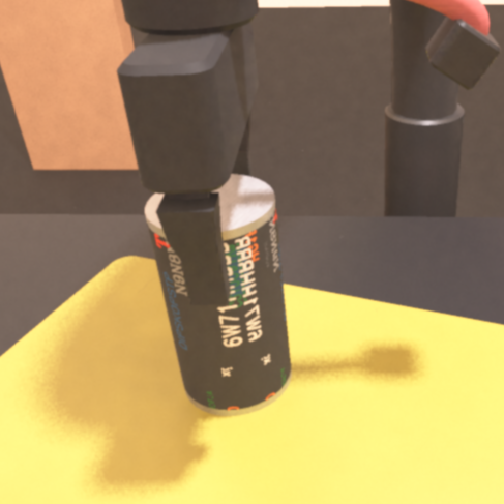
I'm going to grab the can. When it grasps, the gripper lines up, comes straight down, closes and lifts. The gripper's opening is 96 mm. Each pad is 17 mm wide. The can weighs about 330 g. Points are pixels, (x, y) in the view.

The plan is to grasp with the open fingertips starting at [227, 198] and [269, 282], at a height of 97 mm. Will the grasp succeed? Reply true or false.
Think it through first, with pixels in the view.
Way in: clear.
The fingers overlap it by 25 mm from their tips.
Width at the pads: 63 mm
Once gripped, the pads press on it about 15° from head-on.
Weight: about 330 g
Center of mass: [225, 296], 16 mm horizontally from the middle of where it's gripped
The pads can hold that.
Answer: true
